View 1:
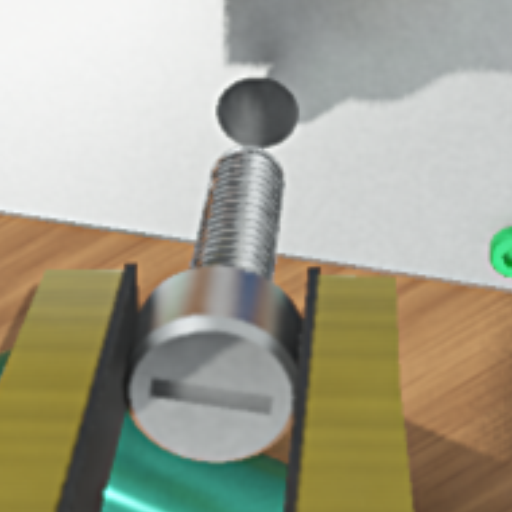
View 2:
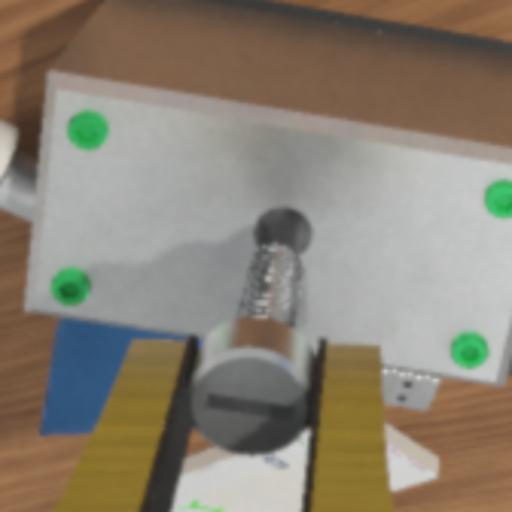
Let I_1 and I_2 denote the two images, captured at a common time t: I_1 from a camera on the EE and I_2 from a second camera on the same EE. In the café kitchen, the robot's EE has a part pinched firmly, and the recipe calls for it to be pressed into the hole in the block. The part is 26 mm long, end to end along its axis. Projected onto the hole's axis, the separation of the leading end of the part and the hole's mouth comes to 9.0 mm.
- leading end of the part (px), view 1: (247, 177)
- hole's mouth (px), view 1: (257, 113)
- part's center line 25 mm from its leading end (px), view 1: (212, 388)
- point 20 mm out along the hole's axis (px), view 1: (233, 257)
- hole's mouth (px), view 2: (283, 233)
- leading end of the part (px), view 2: (275, 267)
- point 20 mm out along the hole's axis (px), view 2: (266, 323)
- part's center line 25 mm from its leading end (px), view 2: (250, 402)
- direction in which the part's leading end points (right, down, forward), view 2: [0.01, -0.32, 0.95]
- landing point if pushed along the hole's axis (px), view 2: (282, 230)
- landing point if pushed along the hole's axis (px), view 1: (257, 117)
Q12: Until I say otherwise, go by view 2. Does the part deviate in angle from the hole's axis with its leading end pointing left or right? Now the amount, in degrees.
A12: 0°
